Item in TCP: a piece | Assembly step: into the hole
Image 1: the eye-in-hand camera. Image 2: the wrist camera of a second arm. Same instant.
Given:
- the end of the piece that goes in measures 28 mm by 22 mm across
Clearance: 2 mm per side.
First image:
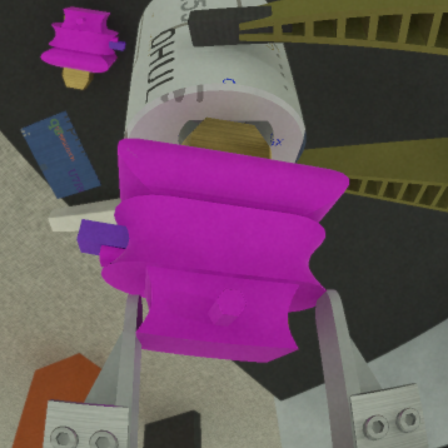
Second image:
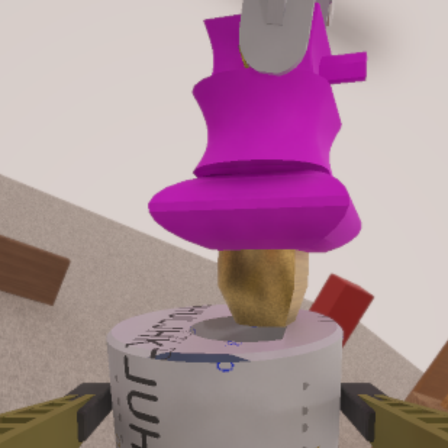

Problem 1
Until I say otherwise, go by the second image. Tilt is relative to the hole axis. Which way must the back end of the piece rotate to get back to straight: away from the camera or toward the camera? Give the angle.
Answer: Toward the camera, 6°

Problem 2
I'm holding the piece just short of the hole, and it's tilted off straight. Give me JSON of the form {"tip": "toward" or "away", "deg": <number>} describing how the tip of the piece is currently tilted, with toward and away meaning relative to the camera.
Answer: {"tip": "toward", "deg": 6}

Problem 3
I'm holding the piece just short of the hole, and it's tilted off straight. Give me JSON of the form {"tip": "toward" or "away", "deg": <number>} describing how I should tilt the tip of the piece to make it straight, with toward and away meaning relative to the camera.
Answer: {"tip": "away", "deg": 6}

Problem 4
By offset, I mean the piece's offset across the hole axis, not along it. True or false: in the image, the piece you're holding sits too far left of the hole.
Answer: False
